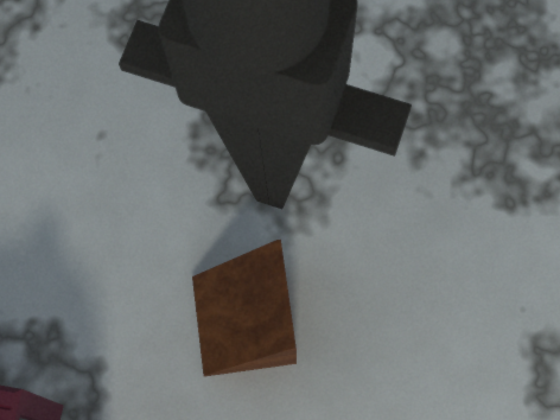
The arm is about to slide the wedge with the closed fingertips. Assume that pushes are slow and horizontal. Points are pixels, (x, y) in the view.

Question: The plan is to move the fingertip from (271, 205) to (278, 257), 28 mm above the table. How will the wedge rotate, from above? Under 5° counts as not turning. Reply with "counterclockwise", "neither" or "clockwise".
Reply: clockwise
